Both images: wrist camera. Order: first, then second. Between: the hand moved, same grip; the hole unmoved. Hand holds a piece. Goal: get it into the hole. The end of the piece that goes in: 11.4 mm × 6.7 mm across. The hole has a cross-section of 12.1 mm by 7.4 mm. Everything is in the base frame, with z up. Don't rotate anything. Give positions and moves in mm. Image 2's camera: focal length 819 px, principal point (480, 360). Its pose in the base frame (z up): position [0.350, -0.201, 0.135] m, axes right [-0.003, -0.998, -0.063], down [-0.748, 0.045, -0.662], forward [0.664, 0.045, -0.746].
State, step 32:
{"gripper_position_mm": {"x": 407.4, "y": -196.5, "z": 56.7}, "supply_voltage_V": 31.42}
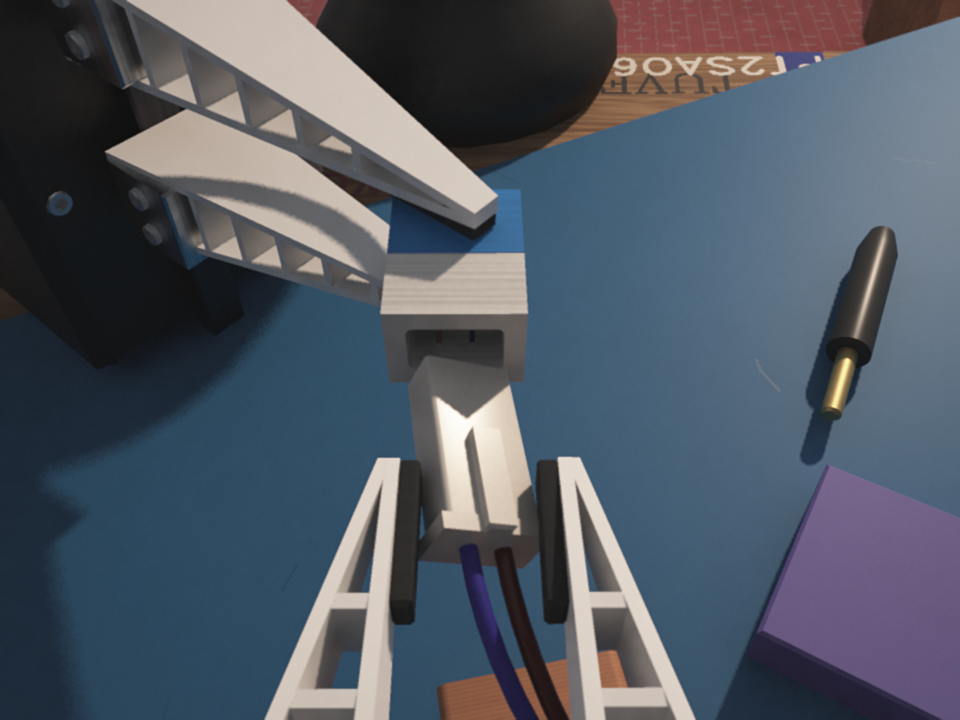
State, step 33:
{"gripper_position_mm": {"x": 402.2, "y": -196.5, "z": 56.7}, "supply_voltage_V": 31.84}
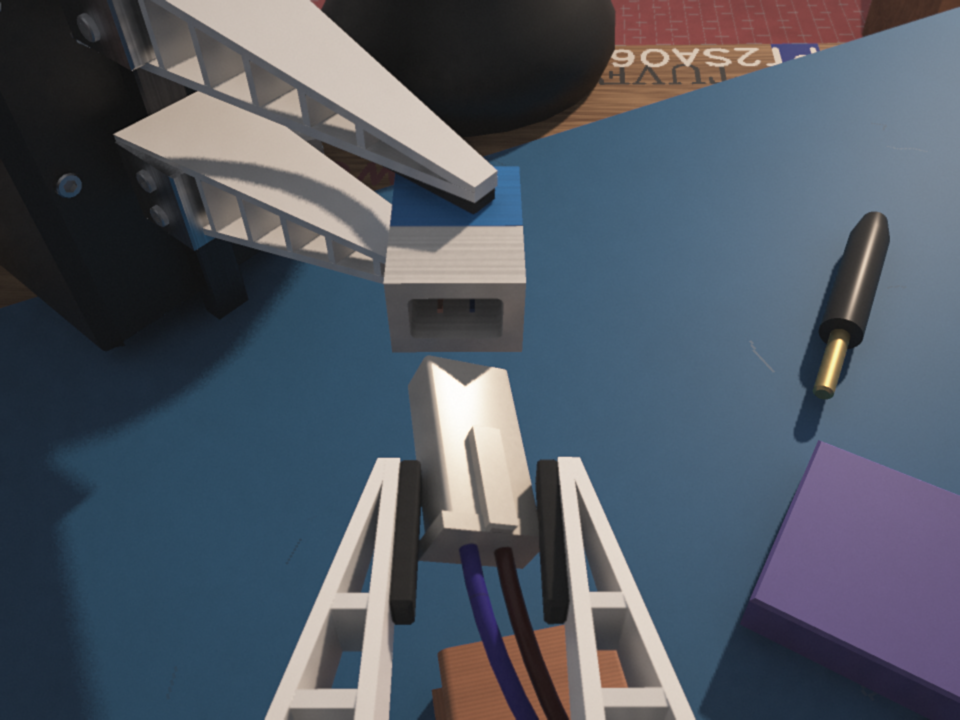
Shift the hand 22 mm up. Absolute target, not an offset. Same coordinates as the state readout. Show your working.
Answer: Now at {"x": 402.2, "y": -196.5, "z": 56.7}
Move by {"x": 0.0, "y": 0.0, "z": 22.0}
x: 402.2 + 0.0 = 402.2
y: -196.5 + 0.0 = -196.5
z: 56.7 + 22.0 = 78.7
Final answer: {"x": 402.2, "y": -196.5, "z": 78.7}
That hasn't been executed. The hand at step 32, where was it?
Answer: {"x": 407.4, "y": -196.5, "z": 56.7}
